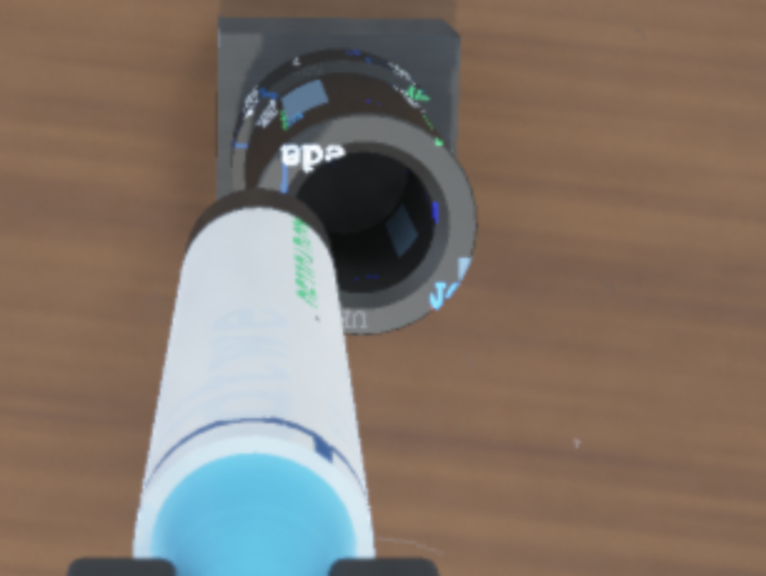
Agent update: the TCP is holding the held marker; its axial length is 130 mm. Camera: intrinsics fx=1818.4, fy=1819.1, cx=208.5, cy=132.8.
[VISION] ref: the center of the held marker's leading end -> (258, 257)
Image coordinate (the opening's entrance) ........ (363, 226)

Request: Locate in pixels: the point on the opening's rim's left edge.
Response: (290, 226)

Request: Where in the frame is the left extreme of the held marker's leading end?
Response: (193, 257)

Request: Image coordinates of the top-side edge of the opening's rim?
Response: (364, 154)

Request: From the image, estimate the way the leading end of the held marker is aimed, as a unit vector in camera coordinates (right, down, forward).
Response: [0.03, -0.18, 0.98]

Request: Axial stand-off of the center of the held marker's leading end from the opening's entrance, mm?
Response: Can't tell exactly from nearly end-on: probably 14 to 42 mm. A look from the side would help.

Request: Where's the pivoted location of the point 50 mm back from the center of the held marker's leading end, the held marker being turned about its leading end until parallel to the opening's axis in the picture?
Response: (271, 376)

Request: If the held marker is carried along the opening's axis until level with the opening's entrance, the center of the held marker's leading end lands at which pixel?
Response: (252, 203)

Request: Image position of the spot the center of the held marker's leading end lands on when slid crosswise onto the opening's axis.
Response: (384, 283)

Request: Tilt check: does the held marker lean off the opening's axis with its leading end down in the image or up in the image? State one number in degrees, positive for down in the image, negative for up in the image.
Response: 0.0

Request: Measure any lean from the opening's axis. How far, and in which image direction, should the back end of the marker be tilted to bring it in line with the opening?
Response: 1.8° to the right

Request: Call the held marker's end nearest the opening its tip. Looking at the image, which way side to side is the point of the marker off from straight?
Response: Right

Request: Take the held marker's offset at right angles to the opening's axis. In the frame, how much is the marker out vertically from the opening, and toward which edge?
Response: 3.5 mm, toward the top edge

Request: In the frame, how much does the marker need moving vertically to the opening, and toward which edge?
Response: 3.5 mm, toward the bottom edge
